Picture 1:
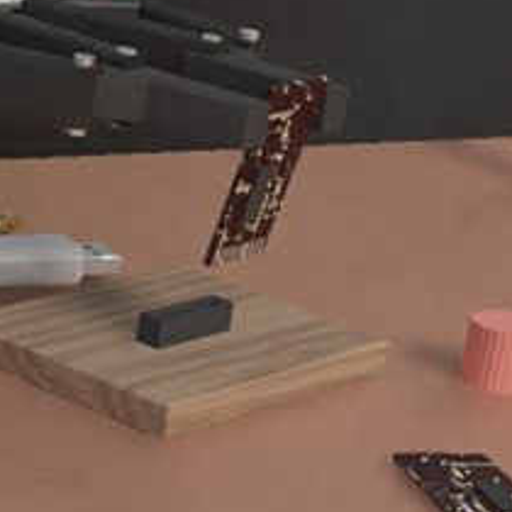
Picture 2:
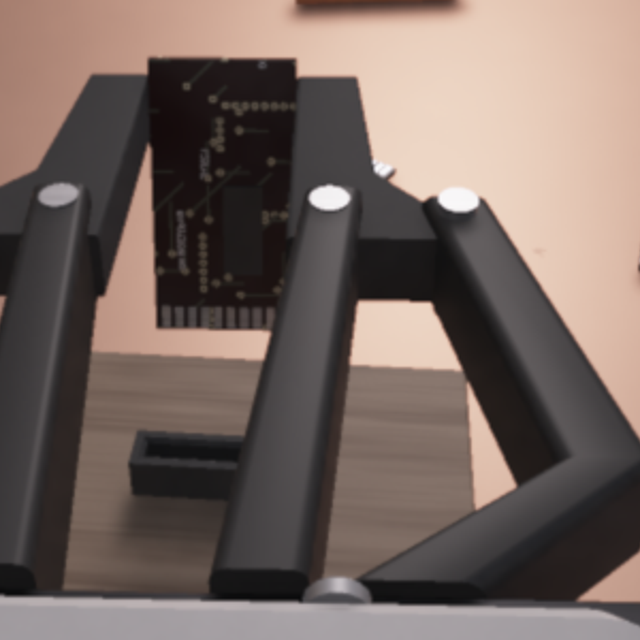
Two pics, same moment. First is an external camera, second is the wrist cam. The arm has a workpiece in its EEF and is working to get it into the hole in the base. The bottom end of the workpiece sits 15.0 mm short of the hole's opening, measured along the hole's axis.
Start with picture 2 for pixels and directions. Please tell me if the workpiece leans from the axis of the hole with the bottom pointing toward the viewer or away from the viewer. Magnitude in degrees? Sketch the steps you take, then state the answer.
Bottom at (226, 328)
30 mm back along its center line: (223, 145)
If it were straight, that would be at (217, 166)
The difference has a component of 25.2 px away from the viewer
At about 3.68 px/mm, that's 25.2 / 3.68 = 6.8 mm
Its top leans asin(6.8 / 30) = 13° that way, so its bottom points toward the viewer
=> toward, 13°
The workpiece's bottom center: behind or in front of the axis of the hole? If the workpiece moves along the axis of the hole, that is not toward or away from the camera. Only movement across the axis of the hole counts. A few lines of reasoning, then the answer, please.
Picture 2: bottom at (226, 328), hole at (219, 451)
Picture 1: bottom at (232, 258), hole at (187, 307)
Let g be the gap along the axis, d the offset away from picture 2's camera, and s the offset to the right in picture 2
s ≈ 2.2 mm
In picture 2 it looks 18.0 mm out along the axis: 0.69 g + 0.73 d - 0.01 s = 18.0
In picture 1 it looks 12.3 mm out along the axis: 0.95 g - 0.14 d - 0.27 s = 12.3
Solving: g = 15.1 mm, d = 10.4 mm
=> behind
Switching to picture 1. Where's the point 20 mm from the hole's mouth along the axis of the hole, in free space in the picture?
(200, 223)
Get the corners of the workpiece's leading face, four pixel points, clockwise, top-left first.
(202, 264), (257, 248), (262, 252), (207, 267)
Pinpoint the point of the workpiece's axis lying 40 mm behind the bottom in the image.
(294, 95)
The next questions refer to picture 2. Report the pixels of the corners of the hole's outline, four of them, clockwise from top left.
(147, 439), (294, 448), (292, 462), (143, 454)
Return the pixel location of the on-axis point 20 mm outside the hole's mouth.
(213, 352)
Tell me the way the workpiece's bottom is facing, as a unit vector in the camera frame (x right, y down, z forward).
[-0.01, 0.96, 0.28]
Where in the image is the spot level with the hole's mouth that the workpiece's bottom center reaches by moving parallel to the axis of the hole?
(230, 400)
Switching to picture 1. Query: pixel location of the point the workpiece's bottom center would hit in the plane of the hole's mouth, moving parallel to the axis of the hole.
(222, 321)
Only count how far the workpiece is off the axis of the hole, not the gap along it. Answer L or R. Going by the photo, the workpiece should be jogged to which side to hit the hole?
L
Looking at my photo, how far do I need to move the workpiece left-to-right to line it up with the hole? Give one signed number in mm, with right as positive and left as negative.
-8.6 mm
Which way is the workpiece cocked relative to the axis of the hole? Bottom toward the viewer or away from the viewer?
away
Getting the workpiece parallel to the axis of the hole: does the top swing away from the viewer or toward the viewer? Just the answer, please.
away
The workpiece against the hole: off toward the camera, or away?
toward the camera
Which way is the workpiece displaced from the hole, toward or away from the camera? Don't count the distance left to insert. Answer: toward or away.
toward
